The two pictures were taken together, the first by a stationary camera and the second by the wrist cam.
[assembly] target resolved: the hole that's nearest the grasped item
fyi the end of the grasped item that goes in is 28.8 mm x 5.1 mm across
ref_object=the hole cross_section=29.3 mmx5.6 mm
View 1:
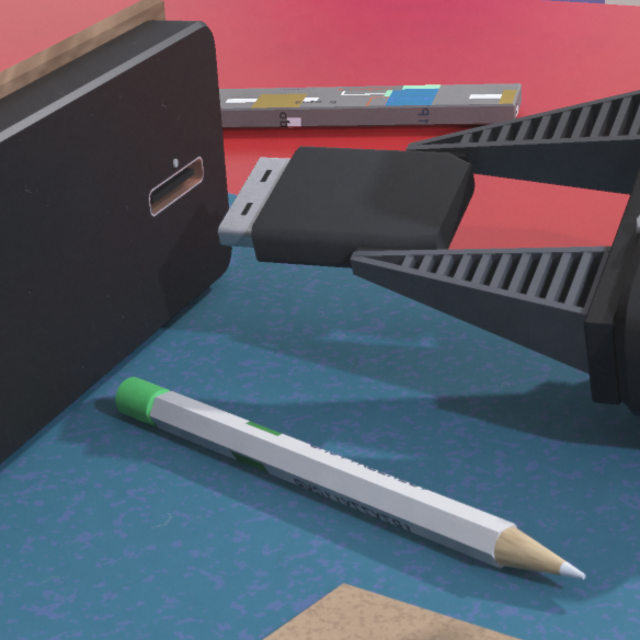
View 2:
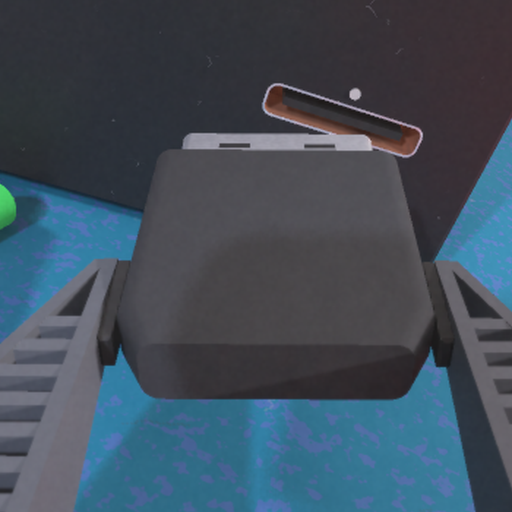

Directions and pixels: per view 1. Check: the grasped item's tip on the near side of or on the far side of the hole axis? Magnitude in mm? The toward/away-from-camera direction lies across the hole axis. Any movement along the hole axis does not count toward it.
near side, 13.2 mm

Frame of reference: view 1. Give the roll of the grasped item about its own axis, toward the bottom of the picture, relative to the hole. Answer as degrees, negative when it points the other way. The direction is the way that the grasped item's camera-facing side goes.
18.1

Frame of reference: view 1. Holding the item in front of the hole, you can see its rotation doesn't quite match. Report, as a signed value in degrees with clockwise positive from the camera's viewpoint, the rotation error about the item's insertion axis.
-18.1 degrees

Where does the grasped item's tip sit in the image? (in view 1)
[241, 200]

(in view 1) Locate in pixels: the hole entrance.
[176, 185]

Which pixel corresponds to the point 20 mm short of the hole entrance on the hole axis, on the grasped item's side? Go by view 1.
[254, 190]

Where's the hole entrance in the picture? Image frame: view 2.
[343, 121]

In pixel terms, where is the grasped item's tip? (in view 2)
[277, 148]

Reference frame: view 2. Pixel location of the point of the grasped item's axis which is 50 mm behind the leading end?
[275, 366]

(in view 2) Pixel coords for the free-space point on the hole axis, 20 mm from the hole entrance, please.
[351, 174]

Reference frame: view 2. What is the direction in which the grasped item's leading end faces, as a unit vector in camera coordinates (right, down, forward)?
[0.00, -0.59, 0.80]

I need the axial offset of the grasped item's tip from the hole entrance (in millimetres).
22.5 mm

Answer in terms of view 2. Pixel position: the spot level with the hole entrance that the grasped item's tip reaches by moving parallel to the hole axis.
[277, 90]

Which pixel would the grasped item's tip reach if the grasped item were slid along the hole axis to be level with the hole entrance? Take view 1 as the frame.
[152, 195]
